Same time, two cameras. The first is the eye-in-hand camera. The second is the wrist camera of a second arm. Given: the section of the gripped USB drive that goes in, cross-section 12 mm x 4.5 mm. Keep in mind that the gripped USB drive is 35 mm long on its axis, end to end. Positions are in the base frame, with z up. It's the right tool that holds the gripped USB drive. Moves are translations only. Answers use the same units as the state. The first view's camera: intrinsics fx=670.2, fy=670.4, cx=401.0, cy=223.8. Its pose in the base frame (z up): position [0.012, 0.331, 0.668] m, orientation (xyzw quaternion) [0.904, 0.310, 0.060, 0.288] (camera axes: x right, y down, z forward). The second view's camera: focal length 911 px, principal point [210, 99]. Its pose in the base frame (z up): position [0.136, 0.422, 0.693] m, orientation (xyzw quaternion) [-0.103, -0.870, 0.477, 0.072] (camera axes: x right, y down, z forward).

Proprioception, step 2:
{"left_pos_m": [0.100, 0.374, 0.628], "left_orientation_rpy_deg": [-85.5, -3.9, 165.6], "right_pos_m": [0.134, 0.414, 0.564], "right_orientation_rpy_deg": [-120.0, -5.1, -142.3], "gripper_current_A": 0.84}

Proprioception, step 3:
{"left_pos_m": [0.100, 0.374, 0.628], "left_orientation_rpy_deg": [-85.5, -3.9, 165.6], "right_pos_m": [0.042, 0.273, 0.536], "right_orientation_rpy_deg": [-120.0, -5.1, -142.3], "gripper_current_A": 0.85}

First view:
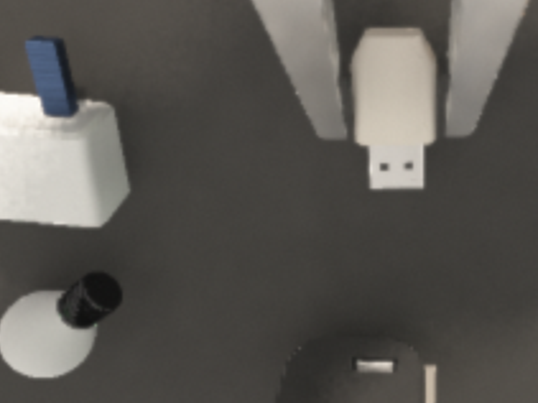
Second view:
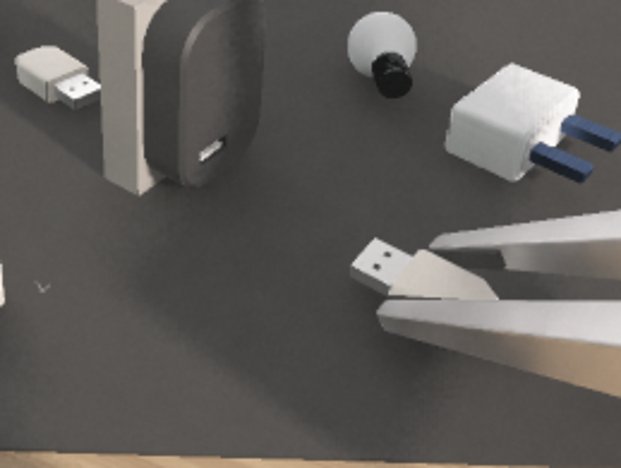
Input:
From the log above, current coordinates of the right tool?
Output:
[0.042, 0.273, 0.536]
